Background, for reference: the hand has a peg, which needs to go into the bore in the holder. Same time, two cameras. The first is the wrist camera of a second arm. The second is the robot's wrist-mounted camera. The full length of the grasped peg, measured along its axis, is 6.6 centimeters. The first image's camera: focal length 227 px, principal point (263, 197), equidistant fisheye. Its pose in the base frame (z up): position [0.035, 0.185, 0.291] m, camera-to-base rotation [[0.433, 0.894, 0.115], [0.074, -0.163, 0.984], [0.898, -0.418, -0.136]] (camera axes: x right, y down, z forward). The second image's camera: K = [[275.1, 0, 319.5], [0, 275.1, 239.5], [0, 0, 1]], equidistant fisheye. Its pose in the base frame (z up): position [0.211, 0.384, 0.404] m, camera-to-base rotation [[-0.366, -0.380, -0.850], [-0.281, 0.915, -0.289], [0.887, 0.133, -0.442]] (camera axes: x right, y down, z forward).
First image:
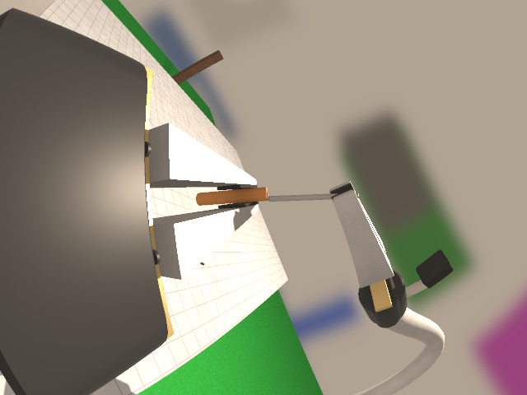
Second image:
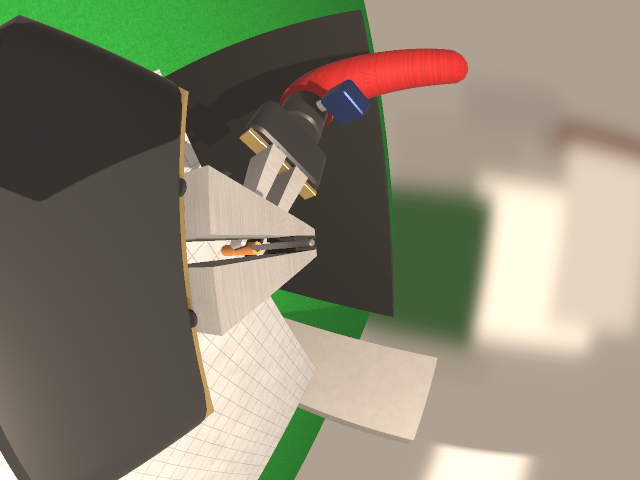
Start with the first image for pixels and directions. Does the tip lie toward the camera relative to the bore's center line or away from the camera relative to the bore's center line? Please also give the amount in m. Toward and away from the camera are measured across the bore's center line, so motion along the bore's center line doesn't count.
Away, 0.0021 m
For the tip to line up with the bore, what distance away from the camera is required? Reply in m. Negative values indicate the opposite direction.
-0.0021
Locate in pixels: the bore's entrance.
(266, 193)
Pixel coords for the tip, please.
(268, 198)
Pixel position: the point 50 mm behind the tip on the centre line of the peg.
(337, 196)
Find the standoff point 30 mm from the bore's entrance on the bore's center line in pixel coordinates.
(309, 190)
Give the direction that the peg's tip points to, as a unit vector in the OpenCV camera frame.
[-0.99, 0.04, 0.13]
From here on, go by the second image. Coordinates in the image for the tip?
(253, 247)
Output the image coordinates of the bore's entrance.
(257, 248)
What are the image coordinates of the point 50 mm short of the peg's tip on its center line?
(295, 244)
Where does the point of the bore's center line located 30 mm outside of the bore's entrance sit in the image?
(282, 246)
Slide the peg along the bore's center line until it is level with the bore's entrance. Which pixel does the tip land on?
(252, 247)
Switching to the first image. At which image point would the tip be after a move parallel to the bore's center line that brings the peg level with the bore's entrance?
(267, 198)
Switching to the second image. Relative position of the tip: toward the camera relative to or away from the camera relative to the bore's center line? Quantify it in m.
Toward, 0.0042 m
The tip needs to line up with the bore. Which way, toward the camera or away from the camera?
Away
